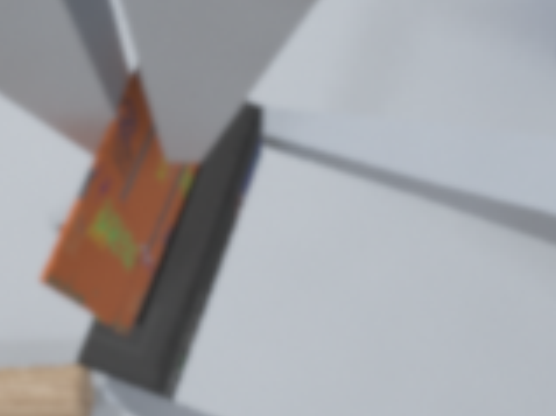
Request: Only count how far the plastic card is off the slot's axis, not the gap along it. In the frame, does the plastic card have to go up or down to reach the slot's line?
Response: It has to go up in the frame.
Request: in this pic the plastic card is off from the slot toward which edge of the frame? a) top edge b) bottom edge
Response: b
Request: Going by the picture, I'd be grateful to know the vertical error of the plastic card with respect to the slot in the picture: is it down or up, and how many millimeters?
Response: Down, 3.2 mm
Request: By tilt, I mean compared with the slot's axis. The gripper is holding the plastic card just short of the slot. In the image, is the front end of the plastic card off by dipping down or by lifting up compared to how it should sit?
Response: up
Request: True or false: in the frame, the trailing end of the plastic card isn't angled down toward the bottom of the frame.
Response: False
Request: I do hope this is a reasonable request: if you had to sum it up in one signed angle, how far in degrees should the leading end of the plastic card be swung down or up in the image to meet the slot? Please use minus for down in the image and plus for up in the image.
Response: -2°
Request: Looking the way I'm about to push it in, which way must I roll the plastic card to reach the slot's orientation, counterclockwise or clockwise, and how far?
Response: Counterclockwise, 2°.
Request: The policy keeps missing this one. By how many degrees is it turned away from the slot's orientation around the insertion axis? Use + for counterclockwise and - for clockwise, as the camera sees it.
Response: -2°
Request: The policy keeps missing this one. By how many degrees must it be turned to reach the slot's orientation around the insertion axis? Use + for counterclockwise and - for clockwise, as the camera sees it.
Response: 2°
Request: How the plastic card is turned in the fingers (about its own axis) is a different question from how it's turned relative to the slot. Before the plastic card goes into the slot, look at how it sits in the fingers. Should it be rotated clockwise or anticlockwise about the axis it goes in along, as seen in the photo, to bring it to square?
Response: It should be rotated anticlockwise.
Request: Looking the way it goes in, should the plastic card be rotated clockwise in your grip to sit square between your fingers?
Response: No
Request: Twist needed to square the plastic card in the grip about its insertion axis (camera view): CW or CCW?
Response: CCW
